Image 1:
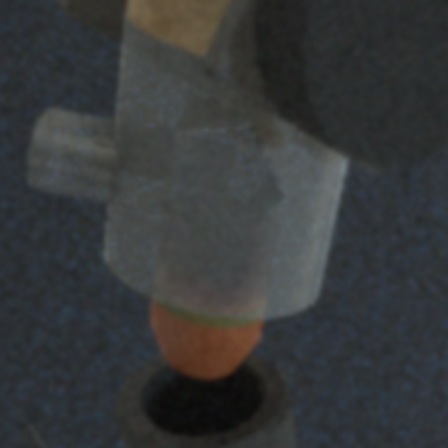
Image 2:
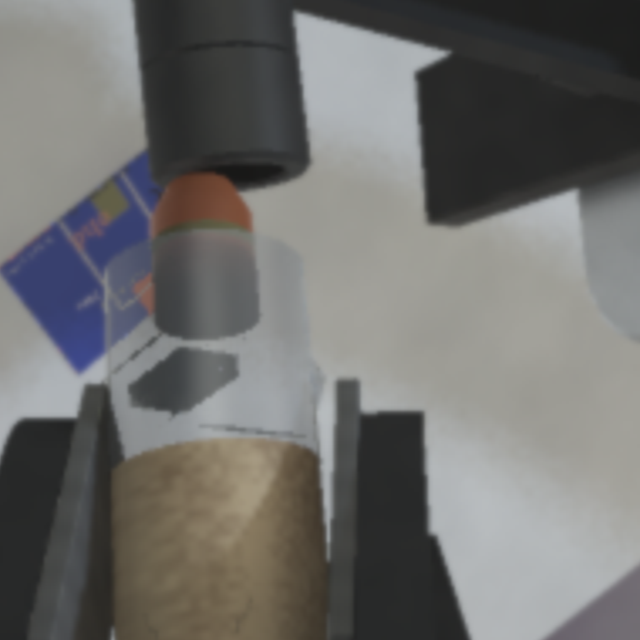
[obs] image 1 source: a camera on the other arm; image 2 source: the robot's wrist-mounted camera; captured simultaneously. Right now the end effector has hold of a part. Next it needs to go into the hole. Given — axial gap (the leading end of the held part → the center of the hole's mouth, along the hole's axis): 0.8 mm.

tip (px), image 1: [200, 359]
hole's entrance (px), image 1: [203, 394]
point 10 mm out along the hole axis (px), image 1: [178, 243]
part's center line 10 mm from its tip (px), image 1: [225, 197]
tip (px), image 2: [199, 189]
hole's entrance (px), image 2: [231, 177]
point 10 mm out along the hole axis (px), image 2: [248, 334]
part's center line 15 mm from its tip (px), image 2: [213, 417]
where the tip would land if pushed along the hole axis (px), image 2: [198, 177]
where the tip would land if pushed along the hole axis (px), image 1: [202, 369]

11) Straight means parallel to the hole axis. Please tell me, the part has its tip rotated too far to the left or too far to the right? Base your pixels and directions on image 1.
Too far to the left.

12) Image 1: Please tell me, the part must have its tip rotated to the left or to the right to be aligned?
To the right.

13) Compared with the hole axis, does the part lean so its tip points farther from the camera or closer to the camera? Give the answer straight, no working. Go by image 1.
closer

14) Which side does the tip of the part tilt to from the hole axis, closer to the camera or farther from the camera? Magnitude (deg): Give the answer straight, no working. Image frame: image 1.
8° closer

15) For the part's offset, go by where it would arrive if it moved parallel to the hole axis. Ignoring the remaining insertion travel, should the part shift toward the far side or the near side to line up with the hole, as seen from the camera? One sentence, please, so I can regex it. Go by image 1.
It should shift toward the near side.

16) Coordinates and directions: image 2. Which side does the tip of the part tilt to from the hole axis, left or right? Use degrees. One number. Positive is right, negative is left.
+2
